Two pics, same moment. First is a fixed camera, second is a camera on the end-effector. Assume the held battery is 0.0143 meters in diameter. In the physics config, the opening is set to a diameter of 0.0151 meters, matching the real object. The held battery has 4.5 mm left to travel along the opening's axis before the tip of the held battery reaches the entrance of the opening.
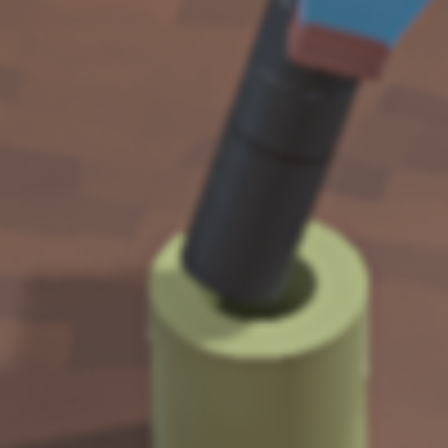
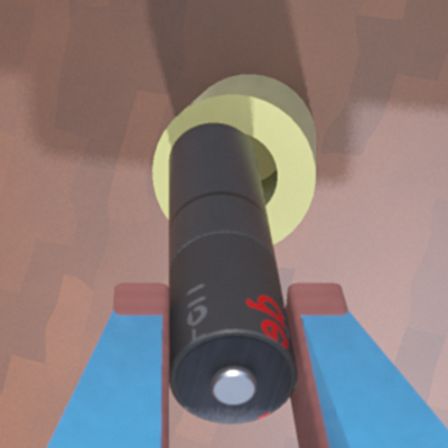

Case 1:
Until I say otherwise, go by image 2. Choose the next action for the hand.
Swing the held battery's rear end 10° left and 18° up in the image, pivoting on its tip. Move the held battery 2.9 mm right and 3.4 mm down in the image. Then slide it straight in.

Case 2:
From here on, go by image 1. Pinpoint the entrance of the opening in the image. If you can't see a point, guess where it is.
(258, 283)

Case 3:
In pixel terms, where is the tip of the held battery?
(231, 272)

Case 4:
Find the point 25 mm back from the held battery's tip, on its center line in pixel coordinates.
(291, 107)

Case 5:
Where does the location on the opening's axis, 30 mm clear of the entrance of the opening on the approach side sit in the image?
(257, 101)

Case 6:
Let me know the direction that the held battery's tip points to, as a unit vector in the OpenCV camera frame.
[-0.27, 0.80, 0.53]

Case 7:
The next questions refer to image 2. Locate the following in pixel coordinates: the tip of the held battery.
(212, 160)

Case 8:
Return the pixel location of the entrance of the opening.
(232, 175)

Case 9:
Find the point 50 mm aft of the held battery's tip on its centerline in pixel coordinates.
(233, 381)

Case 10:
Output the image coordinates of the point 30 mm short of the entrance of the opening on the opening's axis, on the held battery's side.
(210, 224)

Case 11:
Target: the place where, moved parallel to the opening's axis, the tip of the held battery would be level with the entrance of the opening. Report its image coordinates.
(215, 155)

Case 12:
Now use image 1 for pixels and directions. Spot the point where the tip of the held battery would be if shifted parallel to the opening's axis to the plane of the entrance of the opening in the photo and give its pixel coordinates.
(231, 299)
